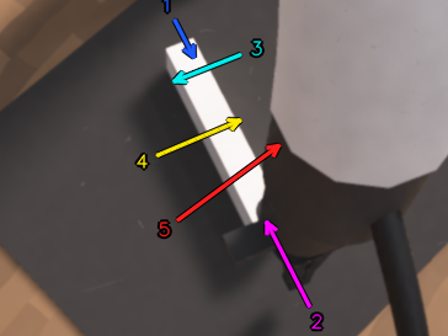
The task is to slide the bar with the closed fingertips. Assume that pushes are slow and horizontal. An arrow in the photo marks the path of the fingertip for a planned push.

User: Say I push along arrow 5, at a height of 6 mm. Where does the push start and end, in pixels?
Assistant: From (178, 219) to (278, 145)

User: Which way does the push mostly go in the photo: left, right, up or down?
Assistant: right

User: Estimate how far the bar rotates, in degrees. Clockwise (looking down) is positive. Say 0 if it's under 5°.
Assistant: -39
